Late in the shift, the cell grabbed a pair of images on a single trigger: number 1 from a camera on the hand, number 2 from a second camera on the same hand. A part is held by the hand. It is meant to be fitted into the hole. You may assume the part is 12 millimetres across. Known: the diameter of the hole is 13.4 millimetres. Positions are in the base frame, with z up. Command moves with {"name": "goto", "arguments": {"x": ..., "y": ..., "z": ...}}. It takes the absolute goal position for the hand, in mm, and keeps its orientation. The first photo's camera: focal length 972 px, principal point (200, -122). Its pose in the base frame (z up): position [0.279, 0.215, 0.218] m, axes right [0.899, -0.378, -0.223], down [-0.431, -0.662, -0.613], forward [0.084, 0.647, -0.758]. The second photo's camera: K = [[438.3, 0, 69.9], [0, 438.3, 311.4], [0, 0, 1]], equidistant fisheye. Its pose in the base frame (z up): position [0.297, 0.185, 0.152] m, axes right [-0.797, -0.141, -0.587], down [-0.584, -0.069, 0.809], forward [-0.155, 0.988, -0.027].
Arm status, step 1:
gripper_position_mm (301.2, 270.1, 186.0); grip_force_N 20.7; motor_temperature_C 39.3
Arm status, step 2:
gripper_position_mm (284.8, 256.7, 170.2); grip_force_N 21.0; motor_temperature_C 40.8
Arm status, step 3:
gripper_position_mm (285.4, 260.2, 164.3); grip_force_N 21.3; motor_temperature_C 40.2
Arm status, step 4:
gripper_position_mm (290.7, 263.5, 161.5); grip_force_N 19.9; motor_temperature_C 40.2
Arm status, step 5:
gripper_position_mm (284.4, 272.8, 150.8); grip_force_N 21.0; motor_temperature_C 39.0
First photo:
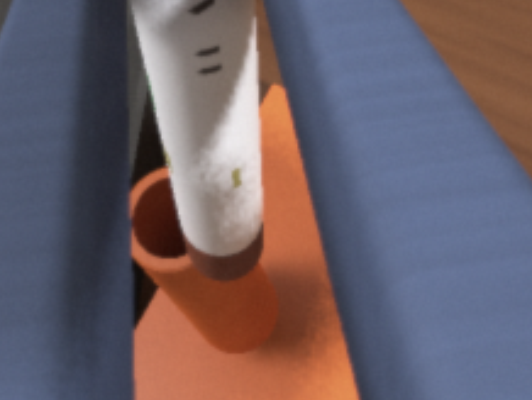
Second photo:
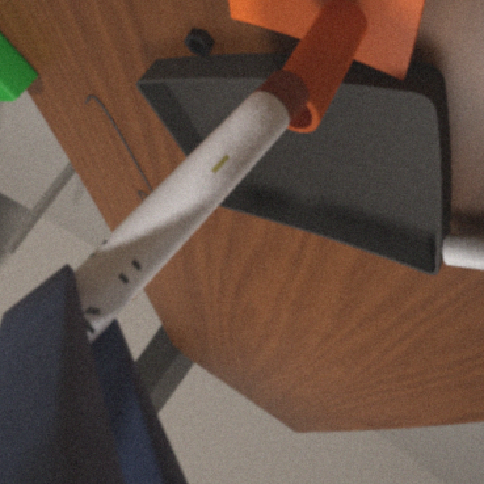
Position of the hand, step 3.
(285.4, 260.2, 164.3)

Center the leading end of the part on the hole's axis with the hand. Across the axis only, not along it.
{"name": "goto", "arguments": {"x": 278.3, "y": 281.0, "z": 150.8}}
